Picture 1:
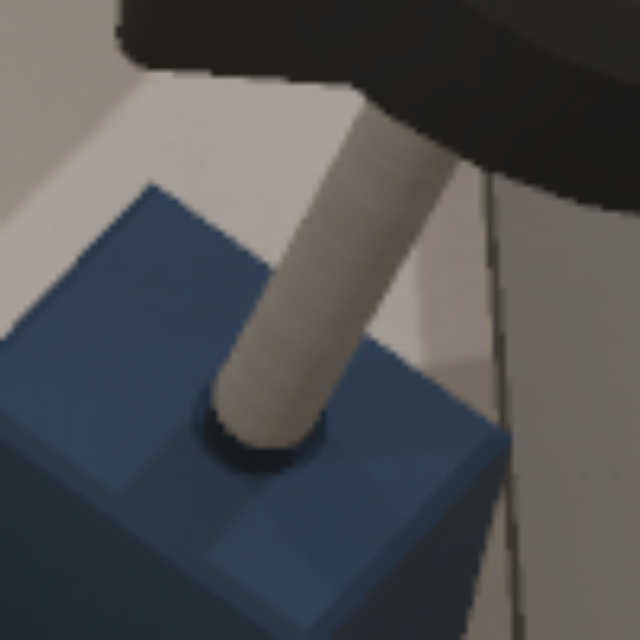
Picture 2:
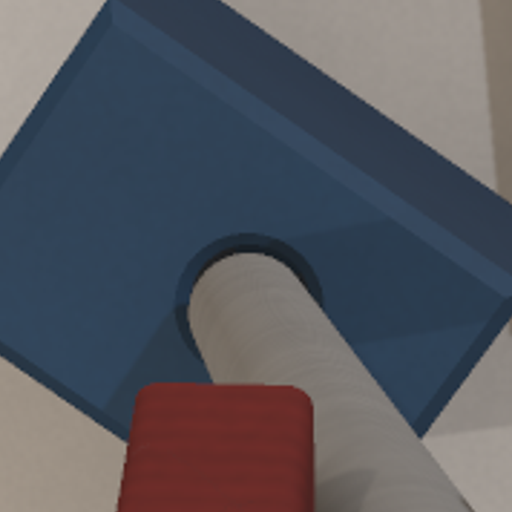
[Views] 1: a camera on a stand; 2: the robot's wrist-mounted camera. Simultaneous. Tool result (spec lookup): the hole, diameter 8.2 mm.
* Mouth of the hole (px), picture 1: (260, 420)
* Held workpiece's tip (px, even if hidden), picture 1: (262, 407)
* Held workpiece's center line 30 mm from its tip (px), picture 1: (377, 195)
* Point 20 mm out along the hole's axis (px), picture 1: (286, 282)
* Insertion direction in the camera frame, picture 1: [0.03, 0.42, 0.91]
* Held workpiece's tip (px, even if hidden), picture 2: (247, 310)
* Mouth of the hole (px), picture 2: (249, 307)
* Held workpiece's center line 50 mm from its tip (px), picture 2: (355, 494)
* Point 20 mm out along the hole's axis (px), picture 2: (222, 374)
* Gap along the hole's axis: 1.8 mm
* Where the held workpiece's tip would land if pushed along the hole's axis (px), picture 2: (249, 305)
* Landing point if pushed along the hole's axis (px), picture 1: (260, 419)
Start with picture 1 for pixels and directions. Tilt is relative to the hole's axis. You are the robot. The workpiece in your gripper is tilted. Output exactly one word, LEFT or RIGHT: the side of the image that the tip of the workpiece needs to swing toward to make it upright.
RIGHT
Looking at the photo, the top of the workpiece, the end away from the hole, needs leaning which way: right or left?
left
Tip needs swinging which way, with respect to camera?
Away from the camera.
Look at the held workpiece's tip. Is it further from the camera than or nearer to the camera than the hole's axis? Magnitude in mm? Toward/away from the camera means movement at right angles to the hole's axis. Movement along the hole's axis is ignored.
Further, 0.1 mm
